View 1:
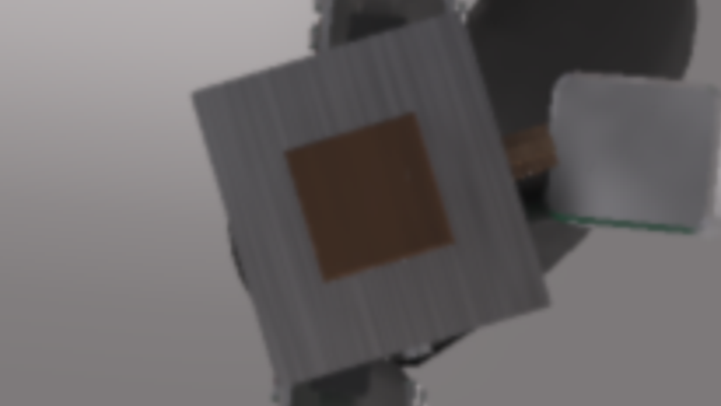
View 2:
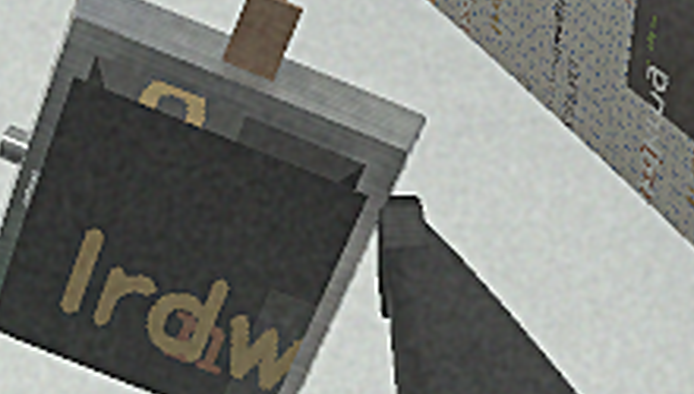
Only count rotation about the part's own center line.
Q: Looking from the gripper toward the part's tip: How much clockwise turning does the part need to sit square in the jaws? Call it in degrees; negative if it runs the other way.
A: -23
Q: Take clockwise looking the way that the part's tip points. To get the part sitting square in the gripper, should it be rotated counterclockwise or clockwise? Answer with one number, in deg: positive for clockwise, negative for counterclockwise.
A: -23
